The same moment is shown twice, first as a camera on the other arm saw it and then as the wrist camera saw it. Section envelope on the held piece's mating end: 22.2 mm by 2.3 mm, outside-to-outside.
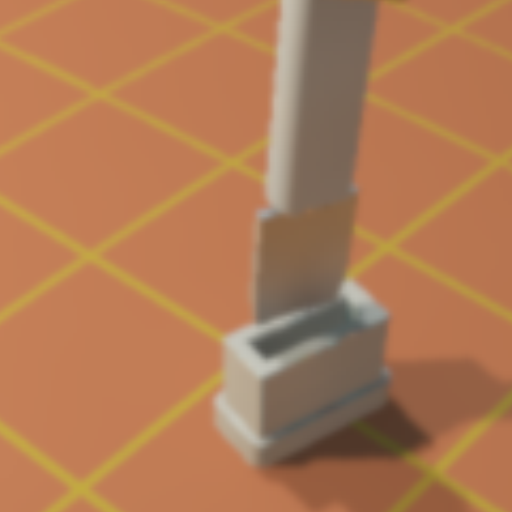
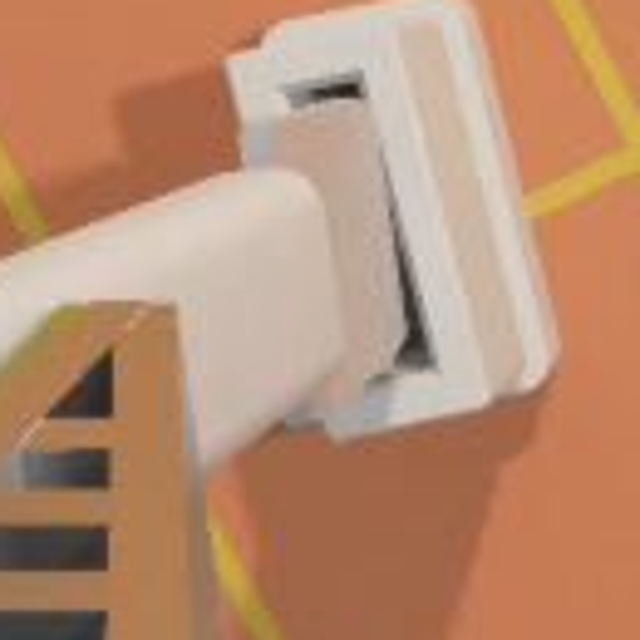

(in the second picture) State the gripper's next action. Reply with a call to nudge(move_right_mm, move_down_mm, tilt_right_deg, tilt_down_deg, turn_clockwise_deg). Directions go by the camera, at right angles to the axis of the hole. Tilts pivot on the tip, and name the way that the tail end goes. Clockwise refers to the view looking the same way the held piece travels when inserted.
nudge(-2.7, 1.7, 2, -1, -7)
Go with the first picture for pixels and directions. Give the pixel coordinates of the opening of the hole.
(308, 325)
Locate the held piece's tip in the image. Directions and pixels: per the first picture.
(296, 311)
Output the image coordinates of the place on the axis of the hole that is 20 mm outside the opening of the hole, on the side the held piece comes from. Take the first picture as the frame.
(313, 254)
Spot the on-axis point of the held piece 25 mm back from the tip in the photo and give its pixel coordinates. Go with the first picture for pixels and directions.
(306, 221)
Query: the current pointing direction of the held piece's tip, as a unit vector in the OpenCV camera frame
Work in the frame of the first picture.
[-0.10, 0.60, 0.80]
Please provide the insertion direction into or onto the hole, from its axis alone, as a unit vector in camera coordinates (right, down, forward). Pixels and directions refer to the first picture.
[-0.07, 0.61, 0.79]
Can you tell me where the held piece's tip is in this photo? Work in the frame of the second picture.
(383, 219)
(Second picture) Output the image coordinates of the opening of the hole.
(358, 235)
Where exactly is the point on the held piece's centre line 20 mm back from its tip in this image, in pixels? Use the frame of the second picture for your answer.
(316, 256)
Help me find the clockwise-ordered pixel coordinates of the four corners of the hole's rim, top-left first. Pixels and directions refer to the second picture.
(283, 95), (354, 80), (431, 372), (361, 387)
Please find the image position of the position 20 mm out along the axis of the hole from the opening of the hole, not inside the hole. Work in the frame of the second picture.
(297, 268)
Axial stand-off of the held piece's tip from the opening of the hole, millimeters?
2.4 mm
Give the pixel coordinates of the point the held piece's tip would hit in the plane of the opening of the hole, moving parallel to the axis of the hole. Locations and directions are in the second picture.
(389, 215)
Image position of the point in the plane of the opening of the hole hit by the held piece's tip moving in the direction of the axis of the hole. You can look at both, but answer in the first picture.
(295, 319)
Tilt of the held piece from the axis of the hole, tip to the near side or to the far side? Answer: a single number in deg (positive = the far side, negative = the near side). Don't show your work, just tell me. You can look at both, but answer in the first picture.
1
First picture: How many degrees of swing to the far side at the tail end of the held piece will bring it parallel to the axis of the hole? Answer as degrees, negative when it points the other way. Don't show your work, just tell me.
1
